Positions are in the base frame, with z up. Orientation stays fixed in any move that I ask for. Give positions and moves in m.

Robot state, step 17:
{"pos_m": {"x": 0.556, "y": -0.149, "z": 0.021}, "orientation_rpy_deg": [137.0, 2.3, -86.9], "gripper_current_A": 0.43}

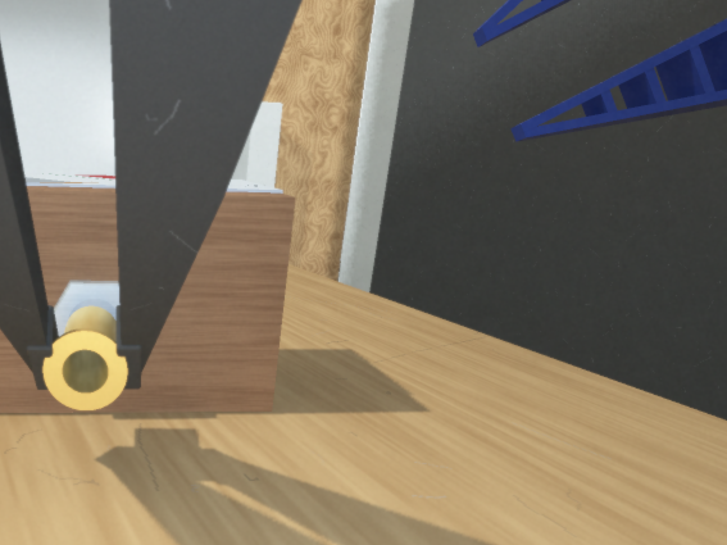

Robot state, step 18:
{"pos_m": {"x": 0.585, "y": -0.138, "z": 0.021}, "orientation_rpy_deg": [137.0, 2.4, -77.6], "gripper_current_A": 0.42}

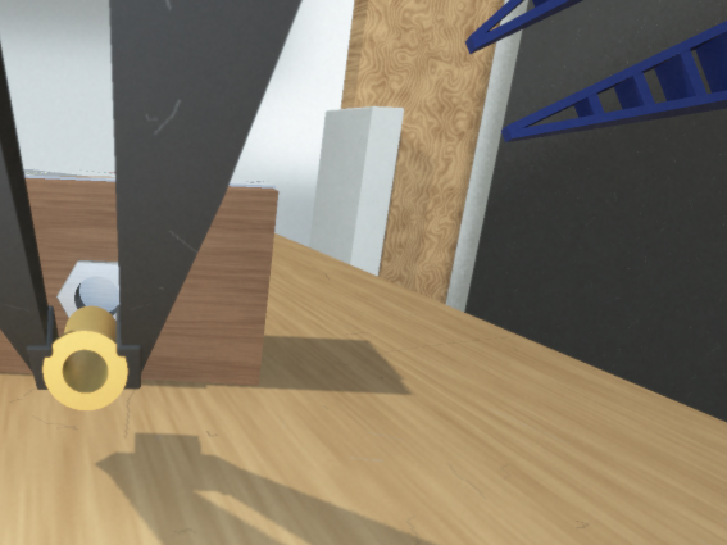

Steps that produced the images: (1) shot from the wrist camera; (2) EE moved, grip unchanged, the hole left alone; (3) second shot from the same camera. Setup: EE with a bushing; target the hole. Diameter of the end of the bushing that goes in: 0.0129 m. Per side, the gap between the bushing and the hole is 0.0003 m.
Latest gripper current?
0.42 A
